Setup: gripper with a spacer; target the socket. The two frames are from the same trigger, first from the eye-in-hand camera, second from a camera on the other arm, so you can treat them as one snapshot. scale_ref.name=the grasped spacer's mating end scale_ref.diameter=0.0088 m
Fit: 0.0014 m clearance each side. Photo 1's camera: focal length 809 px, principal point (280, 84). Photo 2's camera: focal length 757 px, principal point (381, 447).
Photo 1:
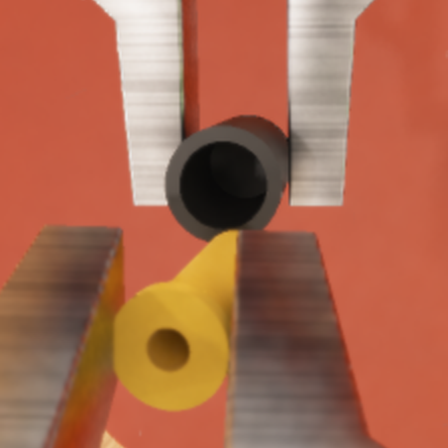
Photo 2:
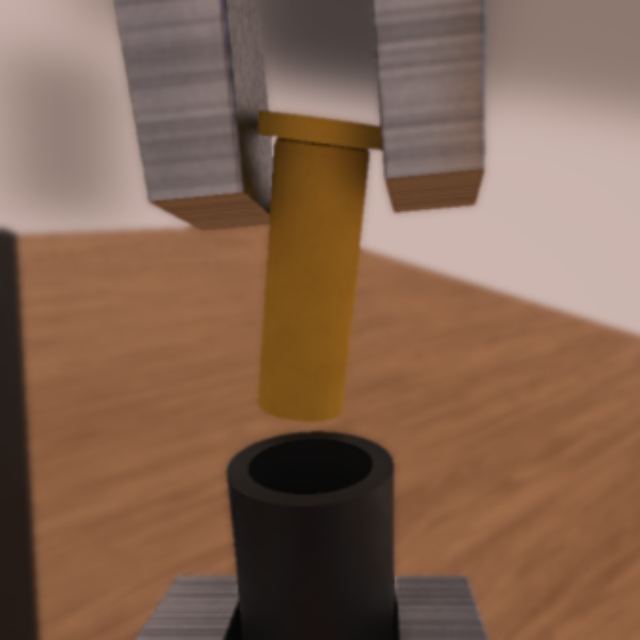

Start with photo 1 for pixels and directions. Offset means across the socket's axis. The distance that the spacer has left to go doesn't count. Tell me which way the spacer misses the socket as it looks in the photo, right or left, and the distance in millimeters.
Right, 2.0 millimeters

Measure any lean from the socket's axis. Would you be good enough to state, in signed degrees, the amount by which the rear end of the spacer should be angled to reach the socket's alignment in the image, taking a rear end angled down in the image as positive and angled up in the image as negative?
-4°

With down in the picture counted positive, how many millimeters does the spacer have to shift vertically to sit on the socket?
-9.9 mm

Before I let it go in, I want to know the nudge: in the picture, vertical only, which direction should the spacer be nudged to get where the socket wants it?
Up

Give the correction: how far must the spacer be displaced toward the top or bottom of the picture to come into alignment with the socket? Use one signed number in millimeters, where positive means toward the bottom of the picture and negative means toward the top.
-9.9 mm

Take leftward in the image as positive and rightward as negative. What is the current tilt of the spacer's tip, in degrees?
-7°
